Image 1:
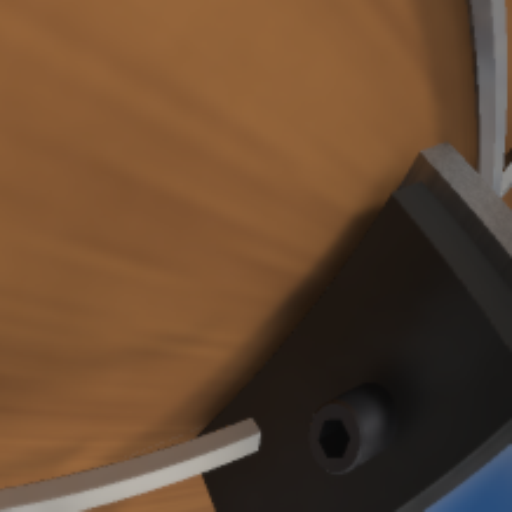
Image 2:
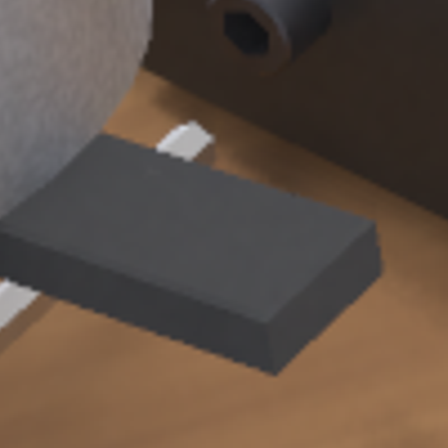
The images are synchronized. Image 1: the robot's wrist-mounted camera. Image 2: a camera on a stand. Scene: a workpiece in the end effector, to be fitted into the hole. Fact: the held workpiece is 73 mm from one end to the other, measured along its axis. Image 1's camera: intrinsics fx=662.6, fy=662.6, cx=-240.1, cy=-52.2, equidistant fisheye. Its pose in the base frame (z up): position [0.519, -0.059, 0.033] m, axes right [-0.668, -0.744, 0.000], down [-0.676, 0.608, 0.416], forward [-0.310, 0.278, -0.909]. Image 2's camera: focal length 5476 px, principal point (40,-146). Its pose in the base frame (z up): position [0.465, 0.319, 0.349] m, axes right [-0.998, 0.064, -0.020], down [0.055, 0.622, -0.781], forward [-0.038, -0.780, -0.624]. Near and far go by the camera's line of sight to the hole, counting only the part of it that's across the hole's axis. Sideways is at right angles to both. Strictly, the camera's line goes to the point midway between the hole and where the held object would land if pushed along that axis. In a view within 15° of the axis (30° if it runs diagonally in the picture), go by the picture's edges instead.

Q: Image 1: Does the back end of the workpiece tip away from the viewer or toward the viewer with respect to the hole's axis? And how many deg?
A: 0°

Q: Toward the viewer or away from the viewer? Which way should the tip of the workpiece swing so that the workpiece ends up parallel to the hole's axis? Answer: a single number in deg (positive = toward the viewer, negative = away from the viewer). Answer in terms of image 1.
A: 0

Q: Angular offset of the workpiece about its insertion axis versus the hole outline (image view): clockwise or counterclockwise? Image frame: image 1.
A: counterclockwise

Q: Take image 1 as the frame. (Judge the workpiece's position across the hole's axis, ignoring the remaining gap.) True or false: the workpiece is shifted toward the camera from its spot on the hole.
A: False

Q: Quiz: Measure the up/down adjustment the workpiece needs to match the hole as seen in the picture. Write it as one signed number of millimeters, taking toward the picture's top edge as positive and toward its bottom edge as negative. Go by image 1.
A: -5 mm

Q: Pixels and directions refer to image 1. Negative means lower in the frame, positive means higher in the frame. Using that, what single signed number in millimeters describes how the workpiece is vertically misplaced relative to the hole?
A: +5 mm
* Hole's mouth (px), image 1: (333,438)
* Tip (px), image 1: (250,435)
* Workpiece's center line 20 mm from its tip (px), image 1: (99,485)
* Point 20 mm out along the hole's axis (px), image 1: (201,499)
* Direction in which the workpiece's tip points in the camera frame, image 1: [1.00, 0.00, 0.00]
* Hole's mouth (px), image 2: (246,33)
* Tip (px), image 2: (199,141)
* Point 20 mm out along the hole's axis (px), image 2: (113,149)
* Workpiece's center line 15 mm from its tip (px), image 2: (99,230)
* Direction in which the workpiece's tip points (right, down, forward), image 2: [0.62, -0.50, 0.61]
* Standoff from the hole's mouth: 10 mm
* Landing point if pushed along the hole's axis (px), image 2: (261,87)
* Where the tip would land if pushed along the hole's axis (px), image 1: (307,409)

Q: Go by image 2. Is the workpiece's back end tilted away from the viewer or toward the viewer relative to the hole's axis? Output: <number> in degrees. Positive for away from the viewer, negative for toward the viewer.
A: 0

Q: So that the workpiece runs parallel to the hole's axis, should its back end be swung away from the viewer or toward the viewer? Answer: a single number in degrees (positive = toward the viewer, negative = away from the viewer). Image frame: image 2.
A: 0

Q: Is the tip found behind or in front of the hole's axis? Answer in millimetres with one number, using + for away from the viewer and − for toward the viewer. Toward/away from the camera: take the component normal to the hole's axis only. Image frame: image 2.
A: +4
